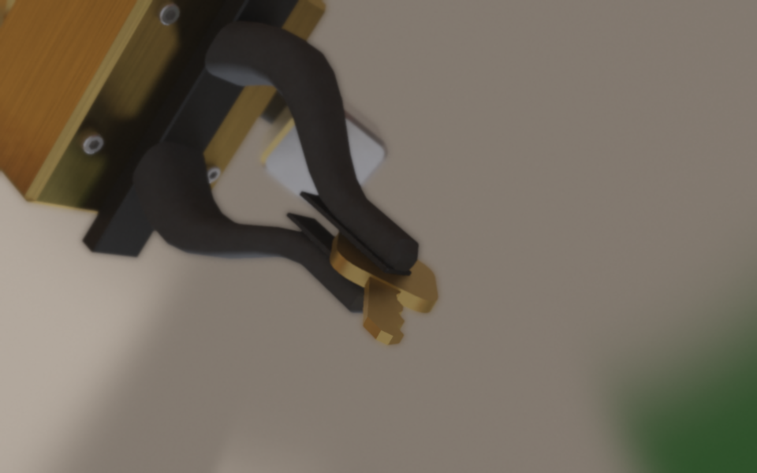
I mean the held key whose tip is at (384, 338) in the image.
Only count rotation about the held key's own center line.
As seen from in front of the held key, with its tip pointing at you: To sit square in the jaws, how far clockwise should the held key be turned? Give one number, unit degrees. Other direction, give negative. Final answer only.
6
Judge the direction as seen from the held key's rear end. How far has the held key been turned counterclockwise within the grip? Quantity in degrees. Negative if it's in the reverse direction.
-6
